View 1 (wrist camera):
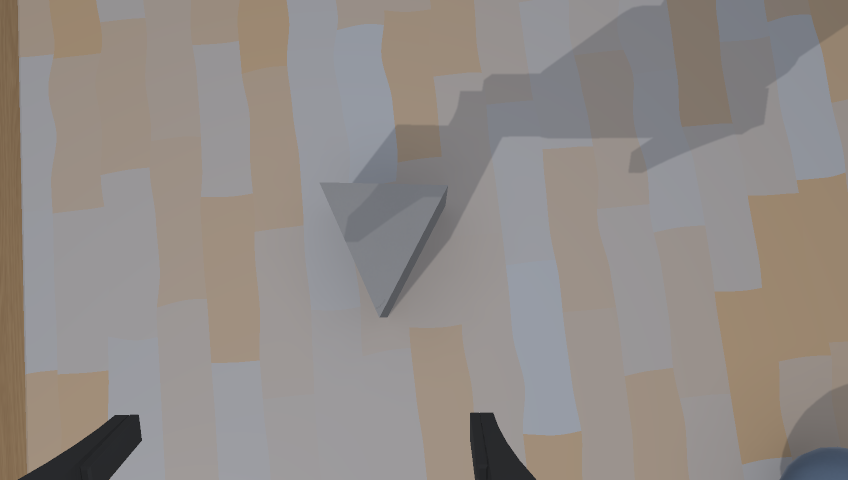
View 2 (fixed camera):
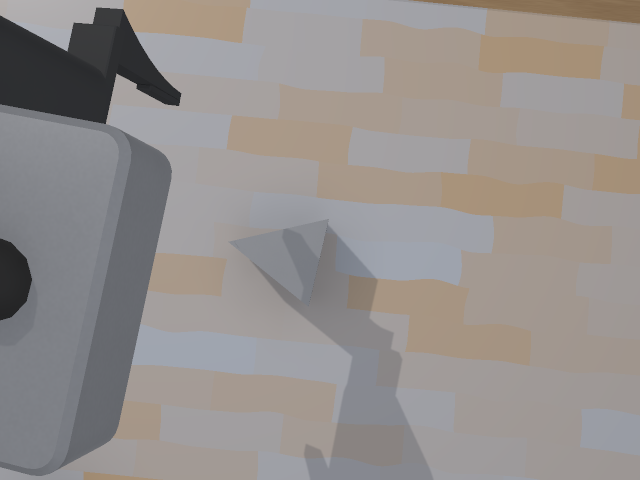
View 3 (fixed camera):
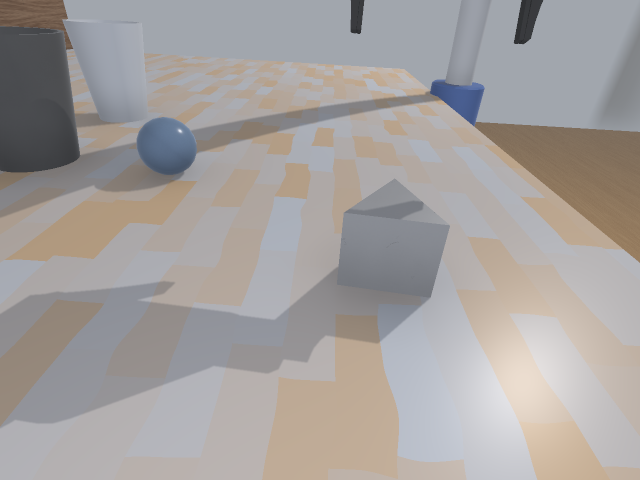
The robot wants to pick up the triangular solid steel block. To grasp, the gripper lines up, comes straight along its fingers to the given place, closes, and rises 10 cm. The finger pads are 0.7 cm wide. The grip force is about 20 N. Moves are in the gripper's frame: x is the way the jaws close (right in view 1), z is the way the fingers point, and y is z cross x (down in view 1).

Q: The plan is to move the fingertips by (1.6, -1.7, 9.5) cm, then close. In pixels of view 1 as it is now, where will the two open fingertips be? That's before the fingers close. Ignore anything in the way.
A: (291, 257) and (495, 255)

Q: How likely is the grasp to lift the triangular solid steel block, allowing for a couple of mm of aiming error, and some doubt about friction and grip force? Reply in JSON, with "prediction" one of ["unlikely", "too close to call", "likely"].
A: {"prediction": "too close to call"}

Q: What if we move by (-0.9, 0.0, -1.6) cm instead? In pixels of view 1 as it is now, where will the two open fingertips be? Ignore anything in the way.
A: (63, 466) and (431, 464)
